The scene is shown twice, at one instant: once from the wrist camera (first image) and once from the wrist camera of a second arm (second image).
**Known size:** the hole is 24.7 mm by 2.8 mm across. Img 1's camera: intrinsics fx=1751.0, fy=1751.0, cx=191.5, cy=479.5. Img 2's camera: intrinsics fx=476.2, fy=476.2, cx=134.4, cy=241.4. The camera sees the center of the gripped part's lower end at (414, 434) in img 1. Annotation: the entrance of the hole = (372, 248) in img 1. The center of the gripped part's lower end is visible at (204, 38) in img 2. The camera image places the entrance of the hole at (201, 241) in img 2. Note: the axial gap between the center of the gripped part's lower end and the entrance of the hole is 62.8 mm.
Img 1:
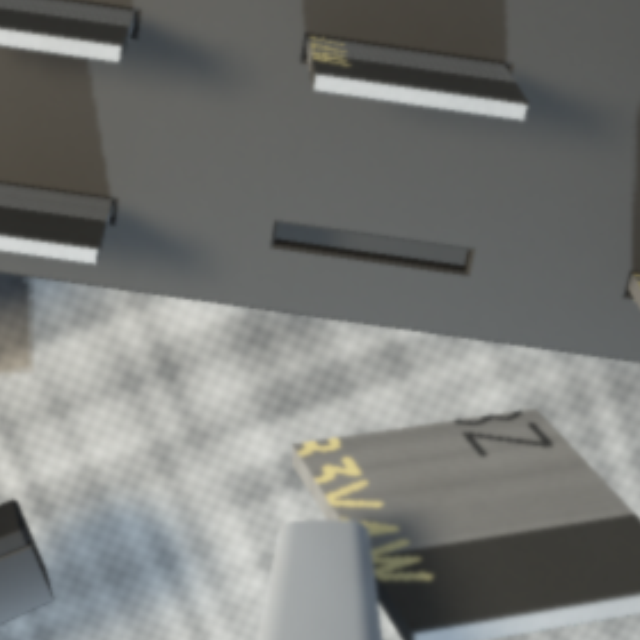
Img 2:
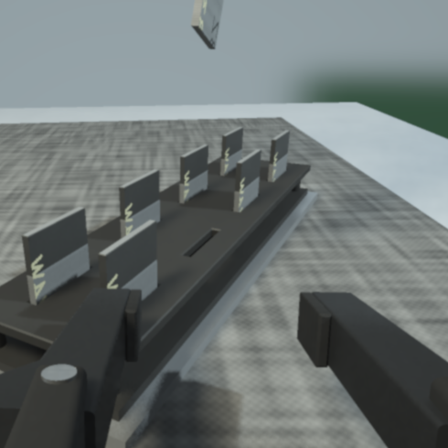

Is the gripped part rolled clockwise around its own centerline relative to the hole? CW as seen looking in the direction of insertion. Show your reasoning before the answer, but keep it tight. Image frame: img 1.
Across its leading end, its midline runs from (291, 453) to (534, 417)
Matched to the hole, that would run from (293, 432) to (531, 437)
So it's rolled about 10° counterclockwise
=> no
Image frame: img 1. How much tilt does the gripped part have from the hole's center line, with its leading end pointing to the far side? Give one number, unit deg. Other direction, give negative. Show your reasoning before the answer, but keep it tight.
Leading end at (414, 434)
30 mm back along its center line: (547, 604)
If it were straight, that would be at (445, 586)
The difference has a component of 44.7 px to the far side
At about 11.2 px/mm, that's 44.7 / 11.2 = 4.0 mm
Its tail end leans asin(4.0 / 30) = 8° that way, so its leading end points to the near side
=> -8
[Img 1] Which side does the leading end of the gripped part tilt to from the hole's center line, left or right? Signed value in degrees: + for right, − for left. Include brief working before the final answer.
Leading end at (414, 434)
30 mm back along its center line: (547, 604)
If it were straight, that would be at (445, 586)
The difference has a component of 96.6 px right
At about 12.93 px/mm, that's 96.6 / 12.93 = 7.5 mm
Its tail end leans asin(7.5 / 30) = 14° that way, so its leading end points left
=> -14
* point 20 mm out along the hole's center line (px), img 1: (382, 299)
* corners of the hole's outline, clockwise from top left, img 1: (277, 223), (471, 251), (466, 272), (274, 245)
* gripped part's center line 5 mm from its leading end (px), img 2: (207, 20)
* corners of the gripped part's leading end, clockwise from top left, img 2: (190, 26), (198, 26), (215, 49), (208, 49)
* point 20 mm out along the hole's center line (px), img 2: (203, 184)
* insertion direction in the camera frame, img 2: [0.03, 0.92, 0.40]
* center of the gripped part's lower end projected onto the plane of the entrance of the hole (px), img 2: (198, 240)
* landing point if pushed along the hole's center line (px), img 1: (374, 239)
